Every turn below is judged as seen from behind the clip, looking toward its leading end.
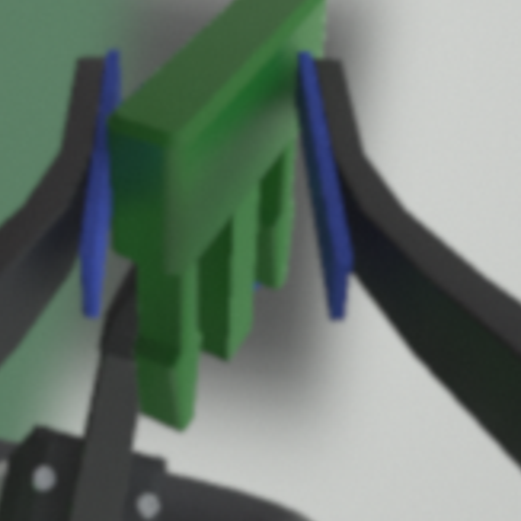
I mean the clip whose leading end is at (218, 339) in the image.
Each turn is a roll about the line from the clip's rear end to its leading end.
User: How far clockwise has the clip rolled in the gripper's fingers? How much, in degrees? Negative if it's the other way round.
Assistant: 28.1
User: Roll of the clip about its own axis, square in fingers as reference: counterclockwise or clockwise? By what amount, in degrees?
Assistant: clockwise, 28.1°
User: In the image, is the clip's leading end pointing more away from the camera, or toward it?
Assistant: away
